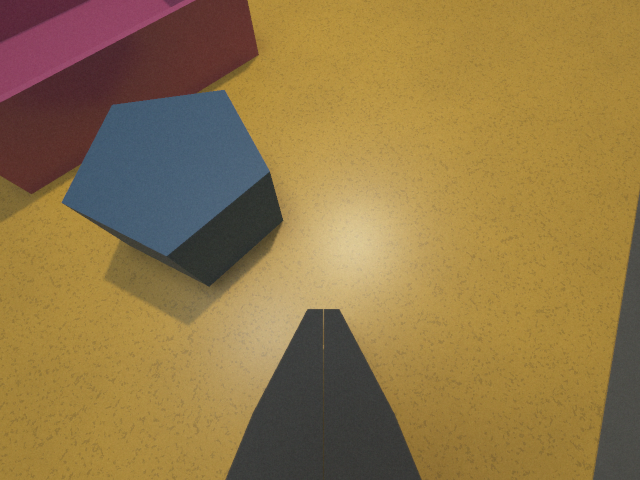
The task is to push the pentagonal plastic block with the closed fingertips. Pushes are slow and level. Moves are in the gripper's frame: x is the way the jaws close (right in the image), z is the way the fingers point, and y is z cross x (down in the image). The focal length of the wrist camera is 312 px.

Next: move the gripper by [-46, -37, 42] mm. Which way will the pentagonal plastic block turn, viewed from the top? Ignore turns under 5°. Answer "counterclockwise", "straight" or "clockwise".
counterclockwise
